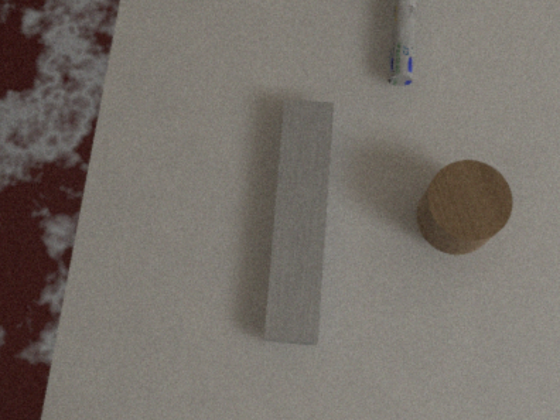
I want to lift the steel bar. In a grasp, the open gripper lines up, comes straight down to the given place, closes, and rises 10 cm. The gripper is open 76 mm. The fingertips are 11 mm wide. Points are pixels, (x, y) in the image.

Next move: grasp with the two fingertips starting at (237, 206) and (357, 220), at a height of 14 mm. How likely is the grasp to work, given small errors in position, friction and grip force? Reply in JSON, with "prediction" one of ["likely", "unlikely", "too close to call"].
{"prediction": "too close to call"}
